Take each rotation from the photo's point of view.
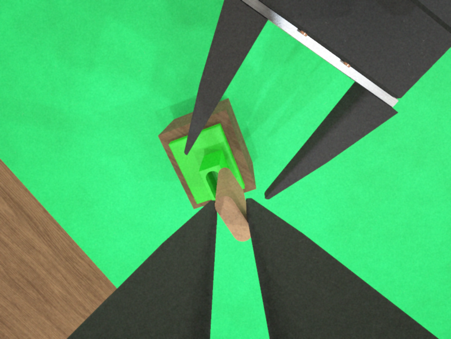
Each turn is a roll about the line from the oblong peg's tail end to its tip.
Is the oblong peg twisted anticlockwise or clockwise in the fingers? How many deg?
anticlockwise, 29 degrees

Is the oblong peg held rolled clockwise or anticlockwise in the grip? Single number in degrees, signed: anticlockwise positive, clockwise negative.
29
